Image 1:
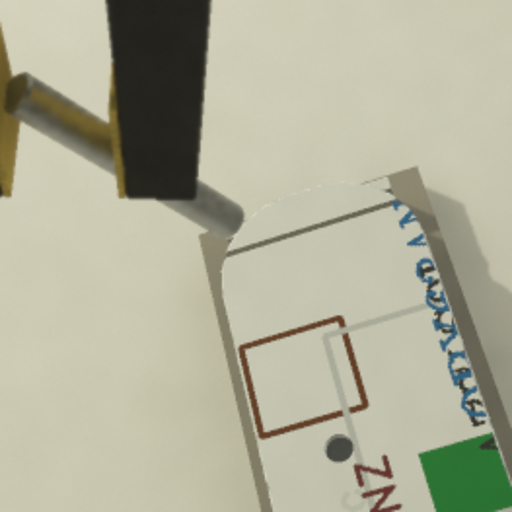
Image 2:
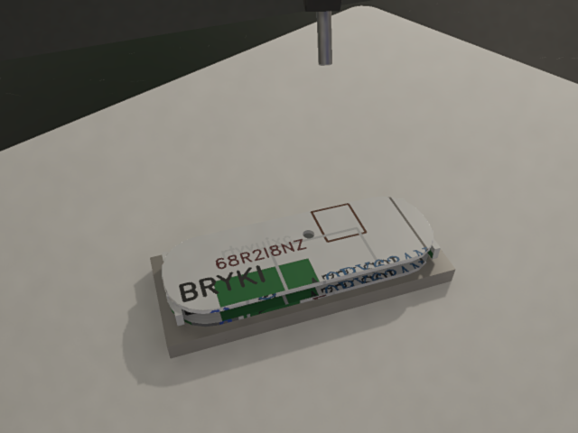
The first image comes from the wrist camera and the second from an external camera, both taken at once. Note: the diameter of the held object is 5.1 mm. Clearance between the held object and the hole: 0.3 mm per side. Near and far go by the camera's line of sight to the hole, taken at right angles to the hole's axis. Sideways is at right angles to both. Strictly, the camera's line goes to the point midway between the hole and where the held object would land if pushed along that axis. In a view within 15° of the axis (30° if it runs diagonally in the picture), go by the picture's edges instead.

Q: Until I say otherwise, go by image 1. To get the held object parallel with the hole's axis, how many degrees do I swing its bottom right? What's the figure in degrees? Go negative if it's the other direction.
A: -22.2
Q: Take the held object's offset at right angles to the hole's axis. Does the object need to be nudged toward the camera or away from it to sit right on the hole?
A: Toward it
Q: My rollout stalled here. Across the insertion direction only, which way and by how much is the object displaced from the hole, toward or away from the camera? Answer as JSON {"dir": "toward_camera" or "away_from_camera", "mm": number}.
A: {"dir": "away_from_camera", "mm": 2.7}
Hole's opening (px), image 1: (338, 448)
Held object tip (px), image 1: (230, 221)
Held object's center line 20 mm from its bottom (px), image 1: (130, 161)
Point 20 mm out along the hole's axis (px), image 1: (320, 412)
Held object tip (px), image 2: (325, 65)
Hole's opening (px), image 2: (308, 234)
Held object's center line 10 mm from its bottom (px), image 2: (324, 35)
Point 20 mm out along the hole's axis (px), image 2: (310, 202)
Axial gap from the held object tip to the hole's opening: 86.8 mm
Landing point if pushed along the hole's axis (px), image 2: (315, 234)
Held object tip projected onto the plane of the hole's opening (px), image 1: (338, 432)
